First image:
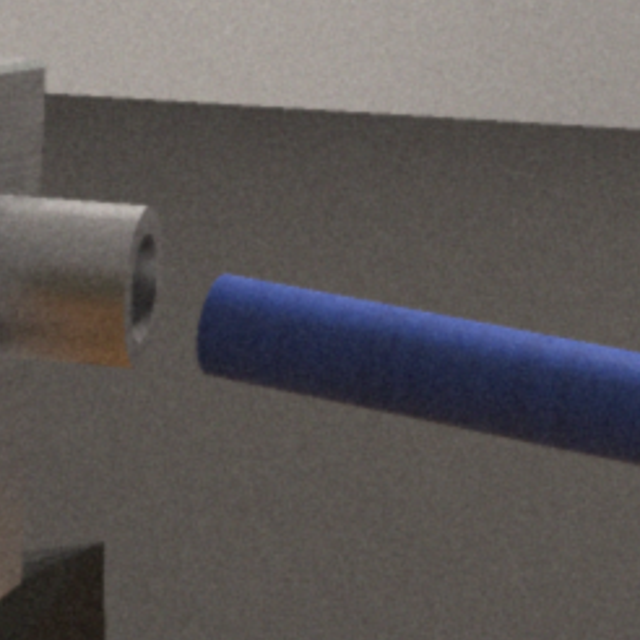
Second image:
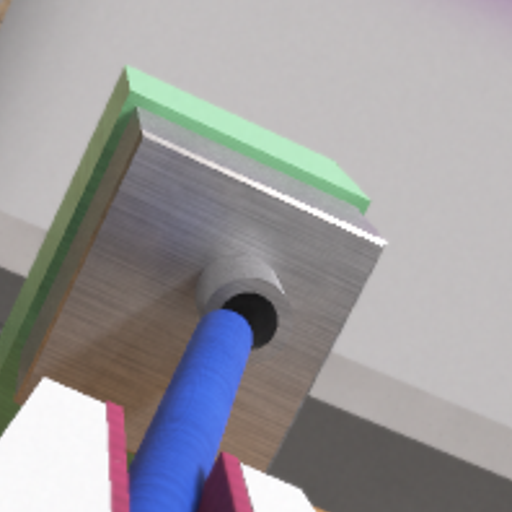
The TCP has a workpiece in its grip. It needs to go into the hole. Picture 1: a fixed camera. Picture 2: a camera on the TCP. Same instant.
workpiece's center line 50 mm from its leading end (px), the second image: [166, 481]
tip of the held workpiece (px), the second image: [223, 337]
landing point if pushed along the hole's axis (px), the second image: [218, 323]
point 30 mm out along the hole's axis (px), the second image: [275, 396]

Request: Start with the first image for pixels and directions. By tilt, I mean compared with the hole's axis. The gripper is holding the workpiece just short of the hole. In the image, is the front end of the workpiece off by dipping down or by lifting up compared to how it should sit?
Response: up

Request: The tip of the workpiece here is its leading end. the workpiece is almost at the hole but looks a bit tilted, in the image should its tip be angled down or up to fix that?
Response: its tip should be angled down.
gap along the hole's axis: 6.7 mm
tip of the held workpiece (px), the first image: [217, 324]
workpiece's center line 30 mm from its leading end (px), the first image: [607, 403]
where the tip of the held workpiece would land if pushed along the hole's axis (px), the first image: [131, 317]
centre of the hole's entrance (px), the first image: [144, 287]
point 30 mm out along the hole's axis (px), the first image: [536, 321]

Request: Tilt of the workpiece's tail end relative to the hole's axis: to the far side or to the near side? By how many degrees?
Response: near side, 10°

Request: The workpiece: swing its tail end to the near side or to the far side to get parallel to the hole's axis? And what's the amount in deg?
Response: far side, 10°
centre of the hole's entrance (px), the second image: [247, 321]

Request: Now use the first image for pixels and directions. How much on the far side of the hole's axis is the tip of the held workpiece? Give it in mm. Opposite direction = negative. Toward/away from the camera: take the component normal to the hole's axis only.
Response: -3.2

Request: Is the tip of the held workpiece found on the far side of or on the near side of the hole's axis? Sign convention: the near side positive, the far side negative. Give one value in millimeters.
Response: +3.2

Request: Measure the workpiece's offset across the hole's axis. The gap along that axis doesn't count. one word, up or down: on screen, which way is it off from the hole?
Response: down

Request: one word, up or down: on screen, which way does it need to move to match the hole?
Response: up

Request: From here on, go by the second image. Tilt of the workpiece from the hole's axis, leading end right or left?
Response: right

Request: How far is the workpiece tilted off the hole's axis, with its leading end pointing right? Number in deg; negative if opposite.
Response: +11
